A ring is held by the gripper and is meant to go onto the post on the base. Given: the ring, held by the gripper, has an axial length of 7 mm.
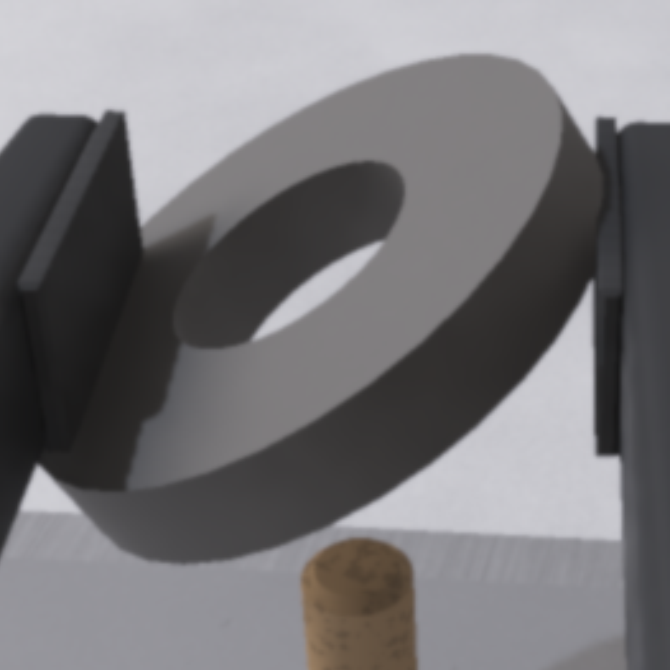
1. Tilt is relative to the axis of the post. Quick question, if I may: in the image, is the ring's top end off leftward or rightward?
It is off 29.5° leftward.
